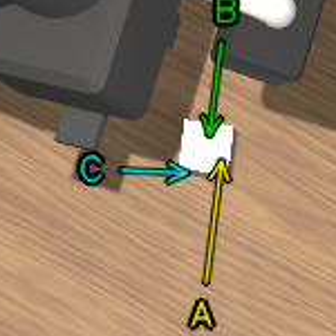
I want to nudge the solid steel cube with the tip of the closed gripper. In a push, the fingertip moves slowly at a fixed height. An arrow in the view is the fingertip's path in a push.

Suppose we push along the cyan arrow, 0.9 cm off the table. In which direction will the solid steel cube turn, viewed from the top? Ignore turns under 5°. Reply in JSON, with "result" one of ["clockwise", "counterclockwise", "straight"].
{"result": "counterclockwise"}
